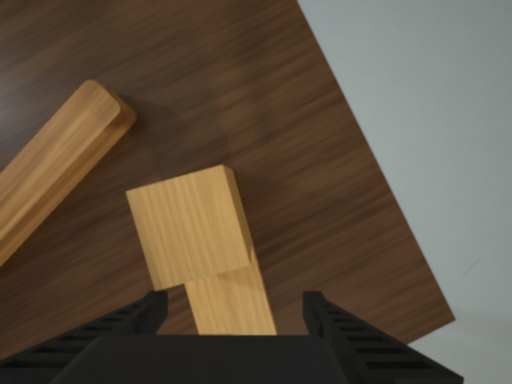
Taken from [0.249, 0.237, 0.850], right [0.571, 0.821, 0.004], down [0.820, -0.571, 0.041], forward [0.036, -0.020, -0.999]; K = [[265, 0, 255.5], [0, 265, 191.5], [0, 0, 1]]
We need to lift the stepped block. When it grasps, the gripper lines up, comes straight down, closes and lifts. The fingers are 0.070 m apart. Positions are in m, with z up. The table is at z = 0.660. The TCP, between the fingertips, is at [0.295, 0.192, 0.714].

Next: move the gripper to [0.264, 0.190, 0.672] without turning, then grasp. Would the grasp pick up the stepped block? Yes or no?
Yes
